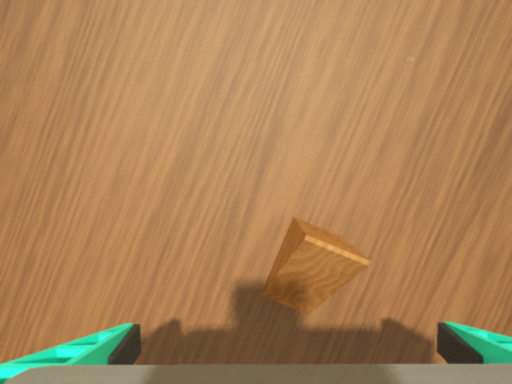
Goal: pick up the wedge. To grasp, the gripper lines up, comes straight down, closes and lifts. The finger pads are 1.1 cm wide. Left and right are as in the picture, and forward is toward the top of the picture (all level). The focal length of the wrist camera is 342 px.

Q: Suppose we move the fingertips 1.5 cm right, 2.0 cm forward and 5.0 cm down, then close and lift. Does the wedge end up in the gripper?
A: Yes

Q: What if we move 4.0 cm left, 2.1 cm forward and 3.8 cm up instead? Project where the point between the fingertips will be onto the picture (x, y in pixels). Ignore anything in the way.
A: (135, 330)

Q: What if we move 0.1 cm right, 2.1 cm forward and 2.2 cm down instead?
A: (286, 262)
